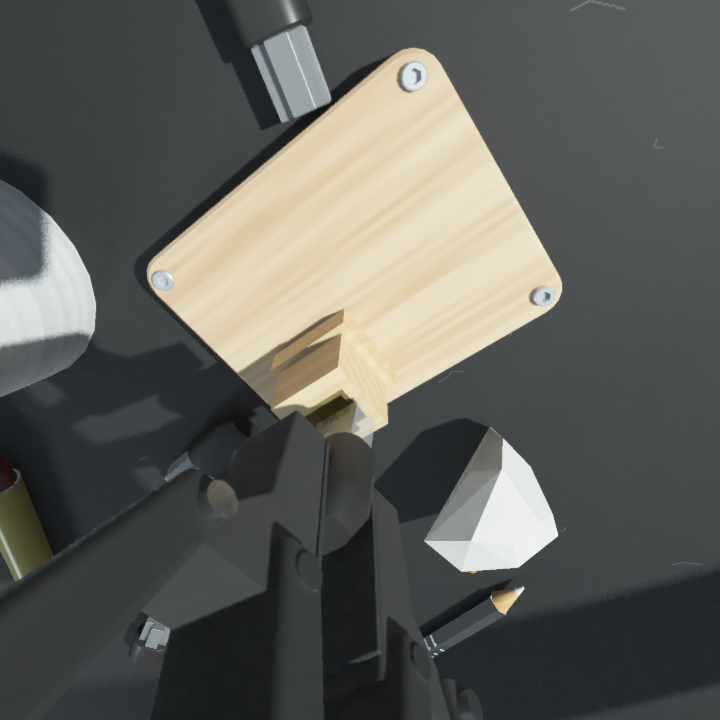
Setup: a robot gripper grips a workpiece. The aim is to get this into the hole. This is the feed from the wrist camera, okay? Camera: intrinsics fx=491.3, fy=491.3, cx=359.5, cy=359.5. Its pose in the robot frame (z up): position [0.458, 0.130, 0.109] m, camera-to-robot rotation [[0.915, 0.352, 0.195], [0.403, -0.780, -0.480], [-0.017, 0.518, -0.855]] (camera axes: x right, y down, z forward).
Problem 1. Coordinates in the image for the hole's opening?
(329, 416)

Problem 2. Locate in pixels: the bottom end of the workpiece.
(346, 421)

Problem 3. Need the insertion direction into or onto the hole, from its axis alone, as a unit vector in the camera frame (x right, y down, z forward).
[0.02, -0.52, 0.86]

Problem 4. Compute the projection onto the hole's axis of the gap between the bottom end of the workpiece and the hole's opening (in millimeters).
1.9

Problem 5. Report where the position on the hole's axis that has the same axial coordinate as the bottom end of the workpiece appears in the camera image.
(329, 421)

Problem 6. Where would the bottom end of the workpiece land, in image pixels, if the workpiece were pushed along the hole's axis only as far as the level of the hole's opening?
(346, 416)

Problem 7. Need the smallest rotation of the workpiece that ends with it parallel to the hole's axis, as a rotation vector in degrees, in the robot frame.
[4, 7, 0]

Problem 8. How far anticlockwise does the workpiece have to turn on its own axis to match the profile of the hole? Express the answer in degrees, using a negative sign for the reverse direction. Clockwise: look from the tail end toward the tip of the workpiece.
0

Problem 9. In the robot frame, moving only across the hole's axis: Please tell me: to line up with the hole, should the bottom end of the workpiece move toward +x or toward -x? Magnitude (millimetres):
3.6 mm -x

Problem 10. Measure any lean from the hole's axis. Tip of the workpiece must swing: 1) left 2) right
1

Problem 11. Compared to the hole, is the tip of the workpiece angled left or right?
Right.

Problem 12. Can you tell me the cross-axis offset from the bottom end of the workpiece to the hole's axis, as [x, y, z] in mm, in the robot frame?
[-3.6, -1.6, 0.0]

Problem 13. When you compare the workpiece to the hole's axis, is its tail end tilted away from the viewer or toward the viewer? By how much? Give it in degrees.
6° toward

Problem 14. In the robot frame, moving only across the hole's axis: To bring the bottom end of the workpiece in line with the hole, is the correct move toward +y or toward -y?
-y

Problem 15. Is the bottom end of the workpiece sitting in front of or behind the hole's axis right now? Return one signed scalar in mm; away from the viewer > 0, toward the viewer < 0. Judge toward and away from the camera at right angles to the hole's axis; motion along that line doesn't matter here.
-0.4

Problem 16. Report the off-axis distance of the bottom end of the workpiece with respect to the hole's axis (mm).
4.0
